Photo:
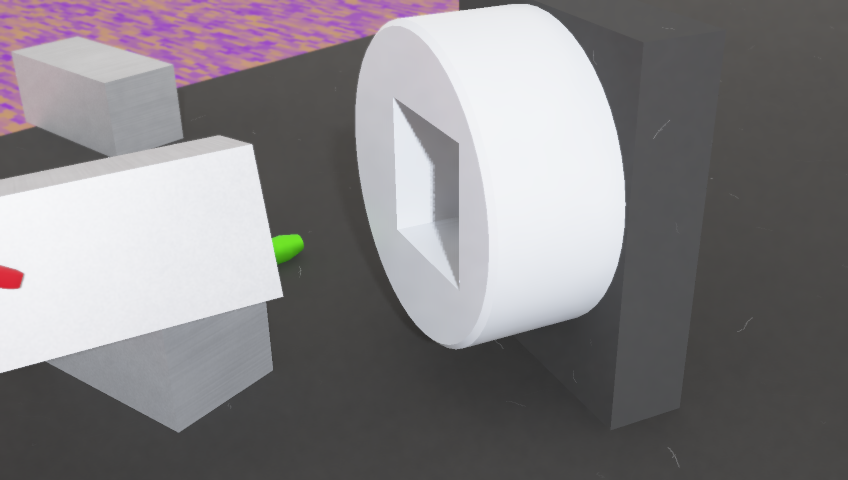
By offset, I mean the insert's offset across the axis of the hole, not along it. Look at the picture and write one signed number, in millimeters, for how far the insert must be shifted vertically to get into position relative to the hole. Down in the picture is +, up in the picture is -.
+3.6 mm
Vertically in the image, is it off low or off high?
High
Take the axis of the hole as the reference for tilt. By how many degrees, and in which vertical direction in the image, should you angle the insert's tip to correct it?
2° down
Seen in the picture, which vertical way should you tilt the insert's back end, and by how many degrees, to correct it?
Up, 2°
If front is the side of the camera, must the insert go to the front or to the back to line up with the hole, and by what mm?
To the front, 7.5 mm.
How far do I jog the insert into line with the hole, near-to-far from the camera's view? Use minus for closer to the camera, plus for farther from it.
-7.5 mm
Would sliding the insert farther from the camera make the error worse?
Yes
